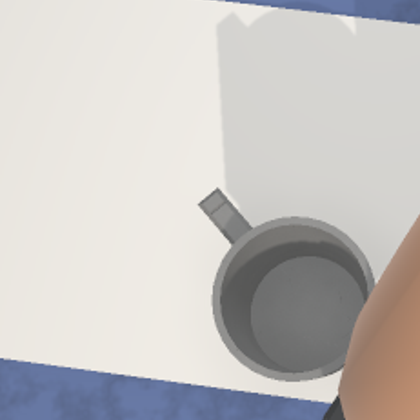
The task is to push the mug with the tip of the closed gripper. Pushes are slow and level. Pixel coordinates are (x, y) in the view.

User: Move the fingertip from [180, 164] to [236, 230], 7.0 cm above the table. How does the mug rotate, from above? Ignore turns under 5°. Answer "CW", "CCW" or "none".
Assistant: none
